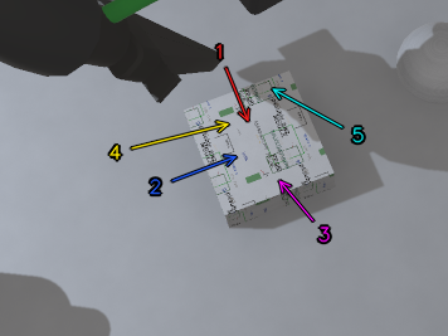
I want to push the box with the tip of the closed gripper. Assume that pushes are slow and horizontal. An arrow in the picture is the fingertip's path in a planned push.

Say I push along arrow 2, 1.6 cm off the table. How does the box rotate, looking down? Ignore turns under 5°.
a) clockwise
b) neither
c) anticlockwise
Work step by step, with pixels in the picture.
The push goes from [172, 180] to [235, 156].
In the picture, it goes mostly right.
The center of mass is at [259, 148].
The push's line passes through the center of mass.
Pushing right, through the center of mass, slides it with almost no turn.
Answer: b
